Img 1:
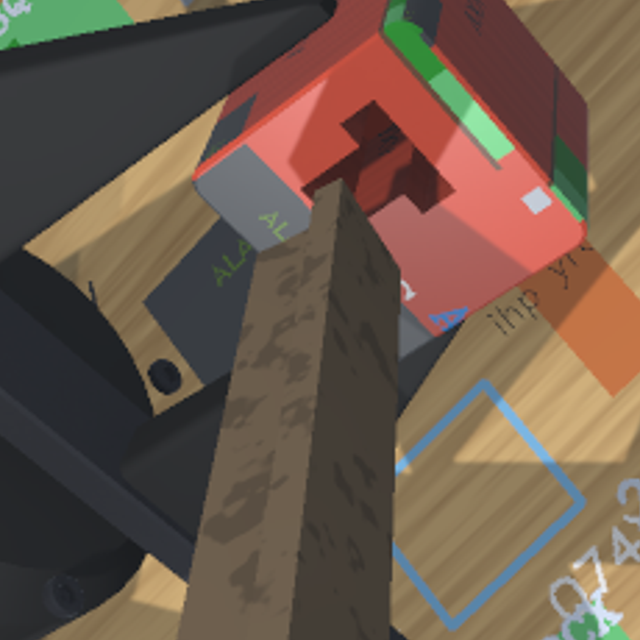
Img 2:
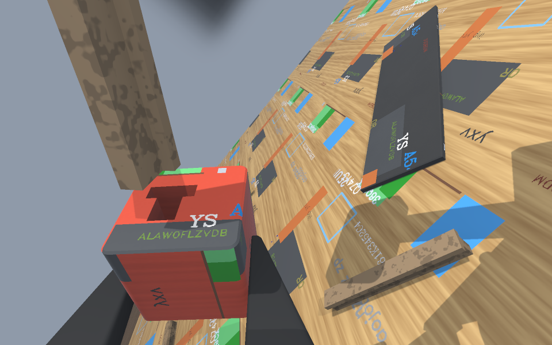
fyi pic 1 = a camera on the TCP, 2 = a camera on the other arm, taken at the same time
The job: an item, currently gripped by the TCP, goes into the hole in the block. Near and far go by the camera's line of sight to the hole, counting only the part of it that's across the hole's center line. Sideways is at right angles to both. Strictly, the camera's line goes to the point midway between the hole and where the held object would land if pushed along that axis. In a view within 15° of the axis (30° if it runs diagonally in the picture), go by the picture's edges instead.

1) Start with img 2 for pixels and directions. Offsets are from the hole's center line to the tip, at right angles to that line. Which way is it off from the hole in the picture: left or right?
Left
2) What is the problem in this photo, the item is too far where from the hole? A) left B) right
A
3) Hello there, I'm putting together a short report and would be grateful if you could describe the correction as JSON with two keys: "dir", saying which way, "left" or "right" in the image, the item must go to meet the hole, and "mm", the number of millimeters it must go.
{"dir": "right", "mm": 2.1}
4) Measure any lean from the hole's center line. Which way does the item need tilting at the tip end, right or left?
Right
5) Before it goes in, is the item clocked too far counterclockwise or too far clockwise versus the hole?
clockwise
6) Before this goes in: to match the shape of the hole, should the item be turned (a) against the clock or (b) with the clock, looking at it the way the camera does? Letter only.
a
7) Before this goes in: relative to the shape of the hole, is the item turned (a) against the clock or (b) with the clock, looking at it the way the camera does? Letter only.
b
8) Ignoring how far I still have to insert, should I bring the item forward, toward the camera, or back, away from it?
I should bring it back.
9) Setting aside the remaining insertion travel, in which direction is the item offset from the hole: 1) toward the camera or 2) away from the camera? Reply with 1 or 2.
1
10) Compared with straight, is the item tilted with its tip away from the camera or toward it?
It's tilted with its tip toward the camera.
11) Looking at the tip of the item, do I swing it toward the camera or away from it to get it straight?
Away
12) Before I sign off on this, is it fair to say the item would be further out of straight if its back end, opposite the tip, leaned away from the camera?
Yes
